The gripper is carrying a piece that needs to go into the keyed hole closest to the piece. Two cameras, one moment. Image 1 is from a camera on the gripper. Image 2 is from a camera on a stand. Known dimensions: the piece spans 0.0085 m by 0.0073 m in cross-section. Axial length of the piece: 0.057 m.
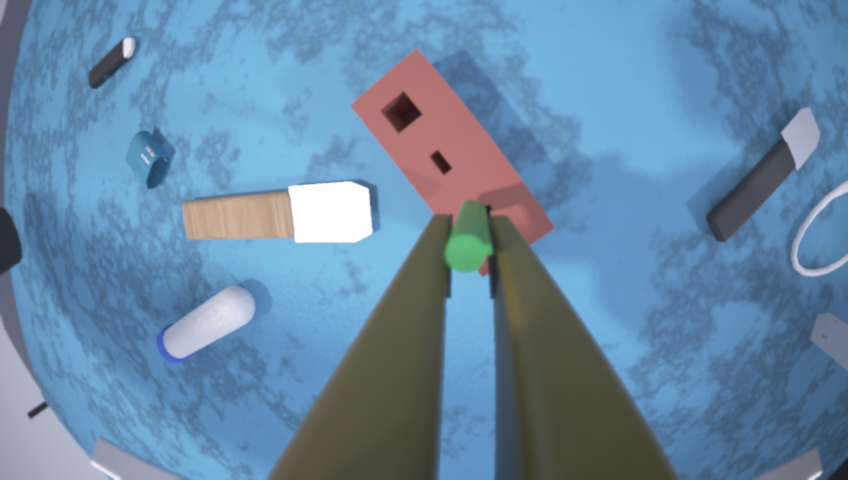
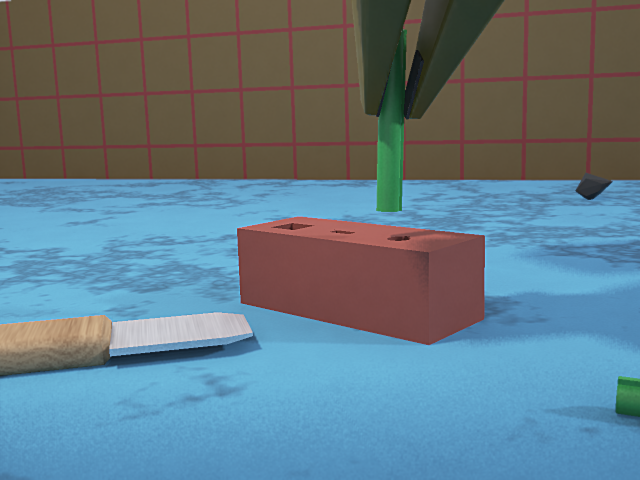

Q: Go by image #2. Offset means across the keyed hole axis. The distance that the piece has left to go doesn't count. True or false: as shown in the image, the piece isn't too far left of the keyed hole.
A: False
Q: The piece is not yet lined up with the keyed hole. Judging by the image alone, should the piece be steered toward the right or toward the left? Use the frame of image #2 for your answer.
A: Toward the right
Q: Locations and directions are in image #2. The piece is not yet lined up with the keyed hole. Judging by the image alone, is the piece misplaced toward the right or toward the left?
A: Toward the left
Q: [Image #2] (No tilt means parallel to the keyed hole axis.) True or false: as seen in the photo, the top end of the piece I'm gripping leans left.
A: False
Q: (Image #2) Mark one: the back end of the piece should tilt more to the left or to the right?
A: left
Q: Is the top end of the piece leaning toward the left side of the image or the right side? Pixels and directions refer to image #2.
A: Right side
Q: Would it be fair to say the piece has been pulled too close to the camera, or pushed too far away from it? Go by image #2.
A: pushed
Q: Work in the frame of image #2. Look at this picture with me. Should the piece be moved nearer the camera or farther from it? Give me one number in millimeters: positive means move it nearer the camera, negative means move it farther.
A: +2.1 mm
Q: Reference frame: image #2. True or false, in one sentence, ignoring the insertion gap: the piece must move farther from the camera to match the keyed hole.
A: False, it must not move farther from the camera.
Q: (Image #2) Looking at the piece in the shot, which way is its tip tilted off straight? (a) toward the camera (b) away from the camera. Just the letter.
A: a
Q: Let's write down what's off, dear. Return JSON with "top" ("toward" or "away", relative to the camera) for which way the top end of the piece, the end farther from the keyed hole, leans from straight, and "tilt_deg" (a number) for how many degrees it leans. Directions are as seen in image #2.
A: {"top": "away", "tilt_deg": 3}
